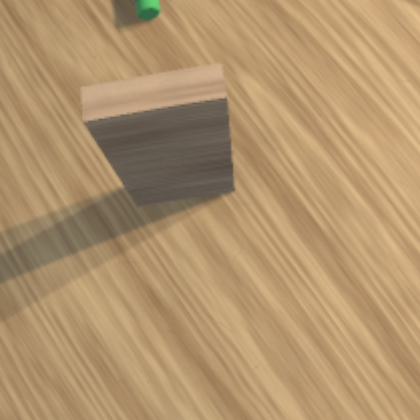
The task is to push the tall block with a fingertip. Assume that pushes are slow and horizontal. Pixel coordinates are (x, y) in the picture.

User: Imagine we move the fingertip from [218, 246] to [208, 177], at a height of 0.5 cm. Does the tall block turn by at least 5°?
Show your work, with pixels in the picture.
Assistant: In the picture, it goes mostly up.
The center of mass is at [171, 147]. Projected to the push's height, it's at [183, 183].
The push's line passes right of the center of mass.
Pushing up, right of the center of mass, turns it counterclockwise.
Answer: Yes.
